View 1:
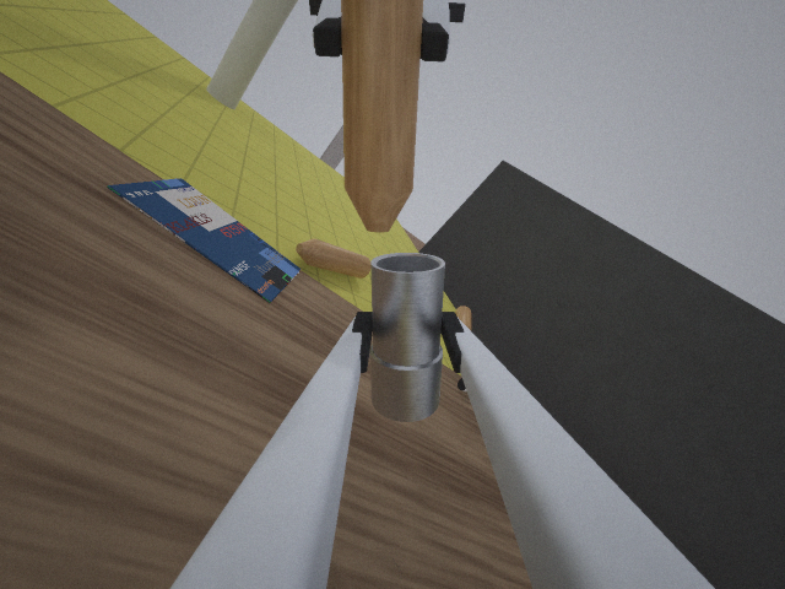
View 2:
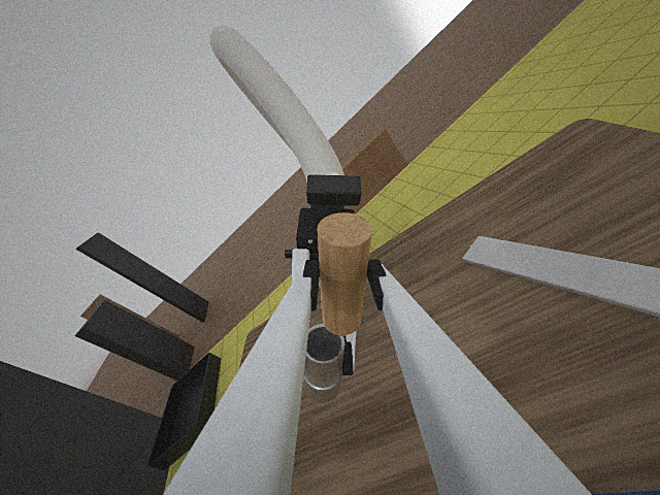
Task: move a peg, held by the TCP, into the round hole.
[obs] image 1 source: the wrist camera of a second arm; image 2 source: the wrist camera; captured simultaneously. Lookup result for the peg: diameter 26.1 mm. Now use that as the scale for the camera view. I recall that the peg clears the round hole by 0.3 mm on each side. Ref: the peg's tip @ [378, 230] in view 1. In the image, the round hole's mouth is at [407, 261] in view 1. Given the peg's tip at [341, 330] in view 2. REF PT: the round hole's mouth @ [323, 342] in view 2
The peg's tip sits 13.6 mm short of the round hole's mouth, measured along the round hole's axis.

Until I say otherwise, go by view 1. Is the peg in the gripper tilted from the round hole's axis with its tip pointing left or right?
left
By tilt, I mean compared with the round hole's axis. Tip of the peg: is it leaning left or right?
Left.
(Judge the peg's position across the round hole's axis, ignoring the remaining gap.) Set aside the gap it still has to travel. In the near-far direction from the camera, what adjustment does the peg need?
Move it farther from the camera.
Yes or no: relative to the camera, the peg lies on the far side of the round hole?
No
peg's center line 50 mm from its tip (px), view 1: [380, 84]
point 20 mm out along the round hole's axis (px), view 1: [408, 213]
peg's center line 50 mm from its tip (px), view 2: [342, 284]
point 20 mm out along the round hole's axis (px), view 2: [323, 327]
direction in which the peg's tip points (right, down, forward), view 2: [0.01, 0.74, 0.67]
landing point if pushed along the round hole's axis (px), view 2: [340, 340]
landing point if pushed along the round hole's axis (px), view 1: [378, 263]
